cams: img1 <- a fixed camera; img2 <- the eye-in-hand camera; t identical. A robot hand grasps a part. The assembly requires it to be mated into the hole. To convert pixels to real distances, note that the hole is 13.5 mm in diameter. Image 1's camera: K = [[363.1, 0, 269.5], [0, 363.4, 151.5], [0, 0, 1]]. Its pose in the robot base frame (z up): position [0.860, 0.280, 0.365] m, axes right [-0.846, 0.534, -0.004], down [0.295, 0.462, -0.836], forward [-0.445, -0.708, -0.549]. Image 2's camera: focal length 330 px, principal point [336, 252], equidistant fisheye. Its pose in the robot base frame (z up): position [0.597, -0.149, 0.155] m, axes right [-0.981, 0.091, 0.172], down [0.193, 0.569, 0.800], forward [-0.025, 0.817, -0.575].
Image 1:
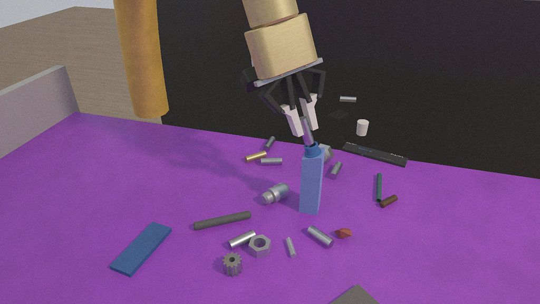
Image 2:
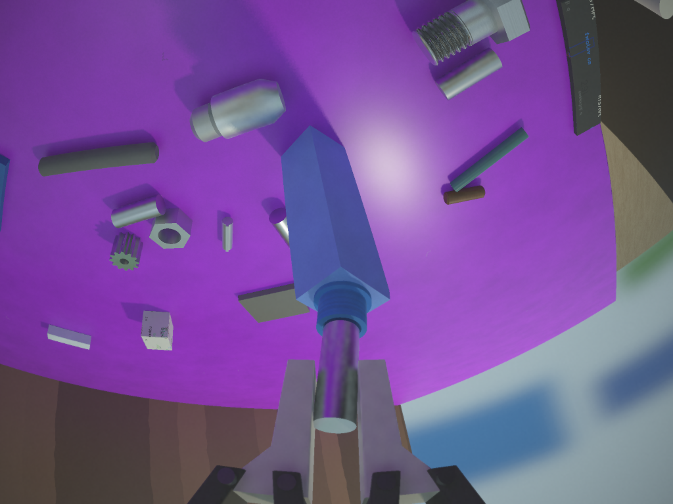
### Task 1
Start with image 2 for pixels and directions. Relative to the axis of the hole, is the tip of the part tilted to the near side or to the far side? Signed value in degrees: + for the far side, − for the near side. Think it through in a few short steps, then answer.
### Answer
If it were straight, the part would be seen about 57° from end-on
It's seen about 52° from end-on
Its rear end leans 57 - 52 = 5° to the near side, so its tip points to the far side
So: 5

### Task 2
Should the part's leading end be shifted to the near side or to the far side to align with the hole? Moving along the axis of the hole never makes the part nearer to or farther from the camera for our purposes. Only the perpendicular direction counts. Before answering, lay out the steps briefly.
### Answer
Image 2: tip at [341, 331], hole at [341, 328]
Image 1: tip at [309, 142], hole at [310, 144]
Let g be the gap along the axis, d the offset away from image 2's camera, and s the offset to the right in image 2
s ≈ -0.1 mm
In image 2 it looks 1.0 mm out along the axis: 0.83 g + 0.56 d = 1.0
In image 1 it looks 2.6 mm out along the axis: 0.88 g - 0.43 d + 0.19 s = 2.6
Solving: g = 2.2 mm, d = -1.5 mm
So: far side

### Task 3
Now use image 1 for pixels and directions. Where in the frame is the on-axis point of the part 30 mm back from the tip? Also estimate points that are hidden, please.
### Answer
[303, 122]

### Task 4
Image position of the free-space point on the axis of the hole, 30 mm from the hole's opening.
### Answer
[305, 124]

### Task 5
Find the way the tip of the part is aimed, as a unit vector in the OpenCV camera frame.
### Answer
[0.33, 0.86, 0.40]

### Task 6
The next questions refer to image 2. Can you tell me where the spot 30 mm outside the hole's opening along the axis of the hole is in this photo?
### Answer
[338, 405]

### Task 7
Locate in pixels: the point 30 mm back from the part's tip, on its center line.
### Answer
[335, 407]

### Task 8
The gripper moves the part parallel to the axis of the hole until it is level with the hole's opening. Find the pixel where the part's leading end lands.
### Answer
[341, 326]

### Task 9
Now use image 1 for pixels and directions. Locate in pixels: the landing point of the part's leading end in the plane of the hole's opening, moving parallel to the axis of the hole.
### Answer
[310, 144]

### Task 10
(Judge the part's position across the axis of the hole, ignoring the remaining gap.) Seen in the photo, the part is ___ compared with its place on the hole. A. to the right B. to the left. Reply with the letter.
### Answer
B

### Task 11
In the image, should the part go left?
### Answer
No
